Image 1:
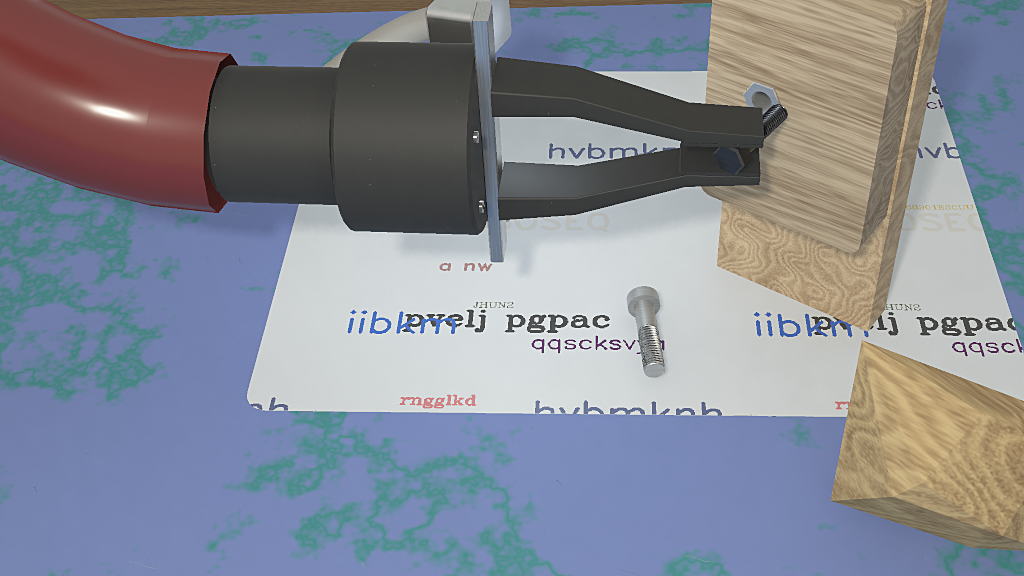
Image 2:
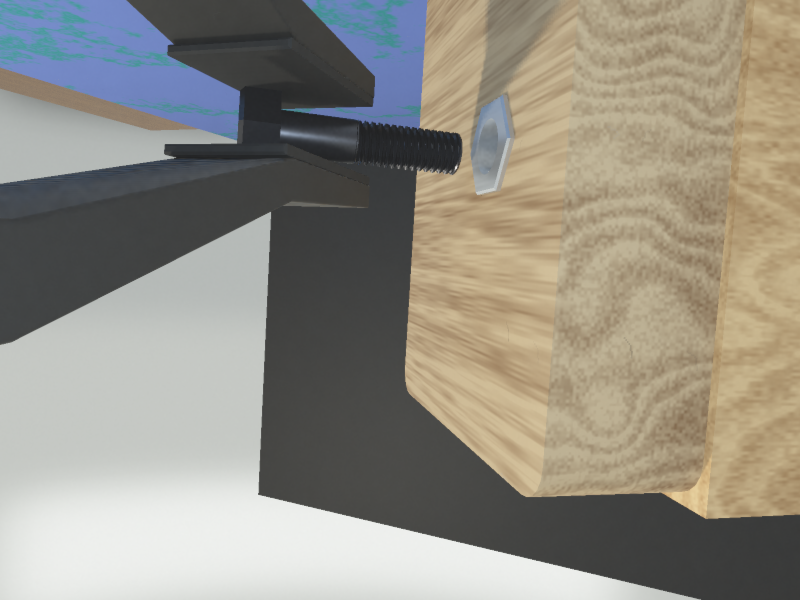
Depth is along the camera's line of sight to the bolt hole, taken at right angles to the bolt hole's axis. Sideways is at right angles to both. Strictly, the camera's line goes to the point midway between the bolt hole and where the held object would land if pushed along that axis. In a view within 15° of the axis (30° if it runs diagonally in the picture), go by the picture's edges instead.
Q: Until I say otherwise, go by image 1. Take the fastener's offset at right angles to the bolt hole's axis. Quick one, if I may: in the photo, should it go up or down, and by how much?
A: Up, 8.3 mm
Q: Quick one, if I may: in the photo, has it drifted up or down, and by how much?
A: Down, 8.3 mm
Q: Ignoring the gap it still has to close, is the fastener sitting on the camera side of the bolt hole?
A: Yes
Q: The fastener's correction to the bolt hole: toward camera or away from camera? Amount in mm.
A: Away from camera, 5.4 mm.
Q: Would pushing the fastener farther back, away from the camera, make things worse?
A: No
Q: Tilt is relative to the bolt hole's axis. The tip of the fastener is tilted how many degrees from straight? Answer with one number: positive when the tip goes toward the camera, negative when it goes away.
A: +2°
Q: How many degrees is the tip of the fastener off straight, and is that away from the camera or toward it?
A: 2°, toward the camera
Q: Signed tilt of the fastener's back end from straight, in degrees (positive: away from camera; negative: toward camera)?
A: +2°
